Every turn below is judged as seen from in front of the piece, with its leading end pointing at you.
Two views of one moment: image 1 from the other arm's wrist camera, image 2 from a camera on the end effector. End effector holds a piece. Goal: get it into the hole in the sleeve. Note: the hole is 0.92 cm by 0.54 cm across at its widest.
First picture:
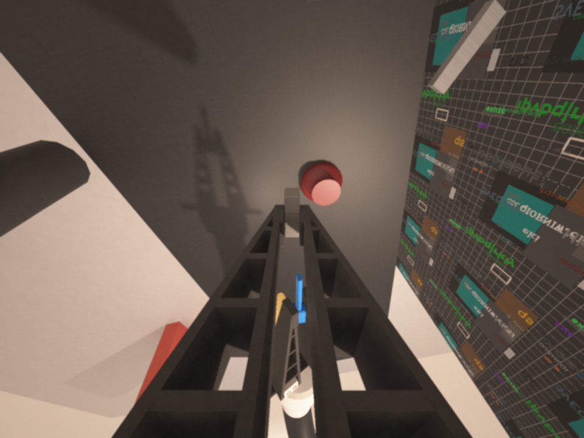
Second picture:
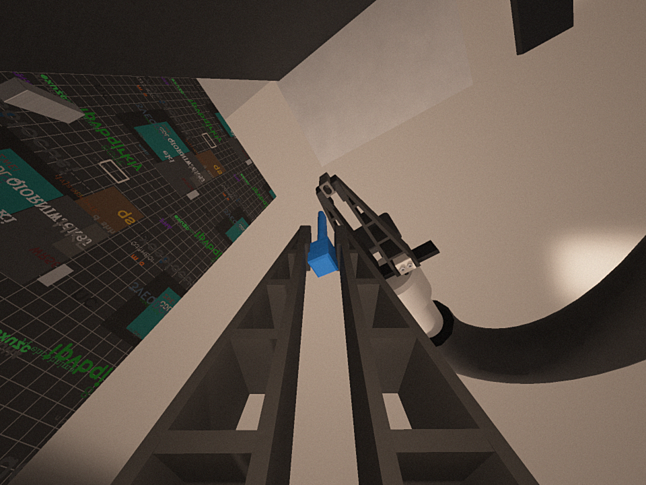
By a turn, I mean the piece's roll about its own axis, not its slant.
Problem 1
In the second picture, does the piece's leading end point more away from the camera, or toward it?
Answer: away

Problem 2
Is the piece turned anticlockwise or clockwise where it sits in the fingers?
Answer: clockwise

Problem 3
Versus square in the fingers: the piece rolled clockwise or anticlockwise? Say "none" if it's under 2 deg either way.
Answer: clockwise
